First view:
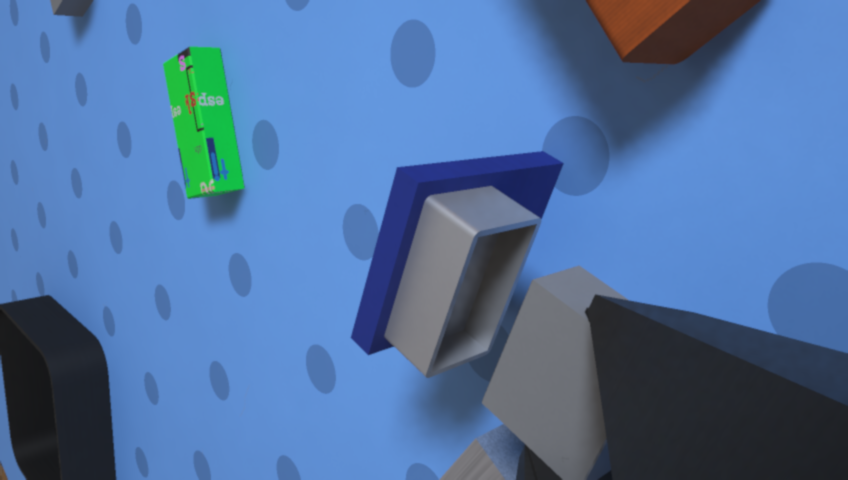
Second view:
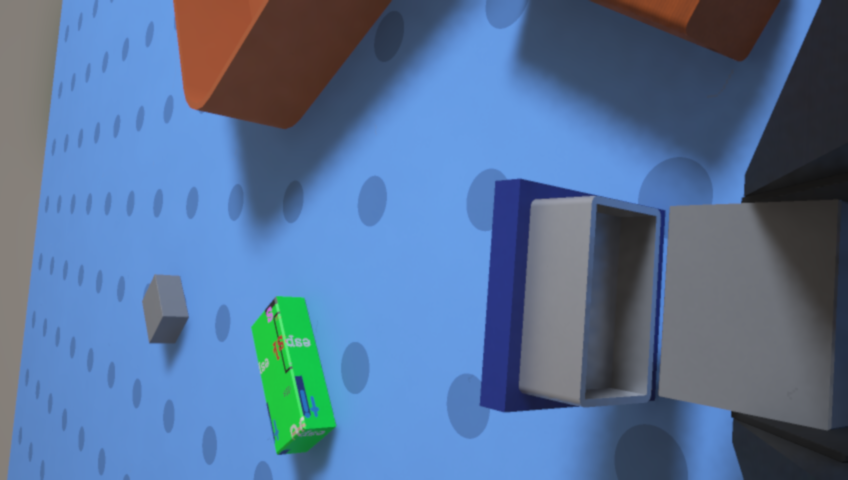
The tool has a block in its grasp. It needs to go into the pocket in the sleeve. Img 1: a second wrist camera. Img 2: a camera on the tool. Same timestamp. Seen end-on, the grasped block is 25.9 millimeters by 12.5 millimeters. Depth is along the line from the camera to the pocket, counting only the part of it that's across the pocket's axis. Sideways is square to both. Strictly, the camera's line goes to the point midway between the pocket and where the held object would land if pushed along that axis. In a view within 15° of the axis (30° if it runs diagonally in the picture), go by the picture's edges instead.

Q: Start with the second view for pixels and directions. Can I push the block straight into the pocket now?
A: Yes. It's lined up and straight, so guide it straight in.
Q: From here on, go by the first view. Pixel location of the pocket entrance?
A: [483, 299]
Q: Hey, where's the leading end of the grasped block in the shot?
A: [528, 334]
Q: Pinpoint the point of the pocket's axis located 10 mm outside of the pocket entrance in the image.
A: [523, 331]
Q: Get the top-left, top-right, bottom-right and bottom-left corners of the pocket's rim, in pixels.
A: [478, 237], [537, 223], [487, 350], [430, 373]
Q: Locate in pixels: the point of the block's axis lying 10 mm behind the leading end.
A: [573, 371]
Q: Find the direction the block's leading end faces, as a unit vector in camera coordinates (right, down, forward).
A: [-0.64, -0.52, 0.57]
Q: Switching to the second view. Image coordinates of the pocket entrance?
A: [622, 302]
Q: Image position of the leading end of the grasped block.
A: [688, 302]
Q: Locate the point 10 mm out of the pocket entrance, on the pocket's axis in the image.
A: [681, 307]
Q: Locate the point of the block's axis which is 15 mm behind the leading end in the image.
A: [798, 311]
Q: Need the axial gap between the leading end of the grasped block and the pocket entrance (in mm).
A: 12 mm
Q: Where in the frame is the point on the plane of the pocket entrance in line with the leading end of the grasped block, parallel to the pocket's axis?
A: [619, 296]
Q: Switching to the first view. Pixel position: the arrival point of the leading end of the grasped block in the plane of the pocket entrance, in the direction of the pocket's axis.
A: [481, 296]
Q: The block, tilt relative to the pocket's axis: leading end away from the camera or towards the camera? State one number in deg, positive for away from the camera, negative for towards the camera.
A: 0
